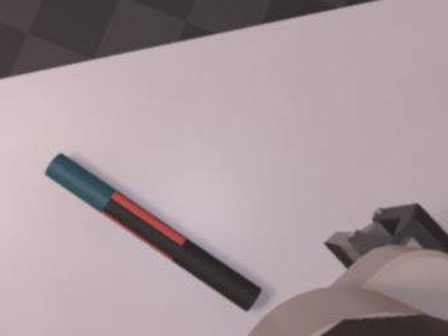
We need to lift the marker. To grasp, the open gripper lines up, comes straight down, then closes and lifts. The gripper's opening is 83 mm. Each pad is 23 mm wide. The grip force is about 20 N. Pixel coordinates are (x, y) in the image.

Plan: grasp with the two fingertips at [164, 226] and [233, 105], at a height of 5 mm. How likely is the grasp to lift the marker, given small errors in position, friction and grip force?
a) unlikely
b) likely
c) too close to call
a
